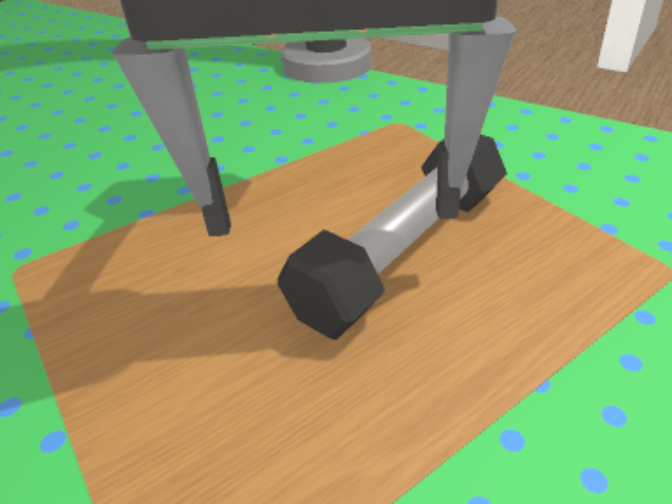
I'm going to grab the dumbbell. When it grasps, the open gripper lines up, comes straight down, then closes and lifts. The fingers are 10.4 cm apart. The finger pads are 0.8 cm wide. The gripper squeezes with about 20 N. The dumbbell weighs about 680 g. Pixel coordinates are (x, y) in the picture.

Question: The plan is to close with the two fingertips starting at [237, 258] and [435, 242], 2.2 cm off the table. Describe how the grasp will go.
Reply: It slips out of the fingers as they lift.
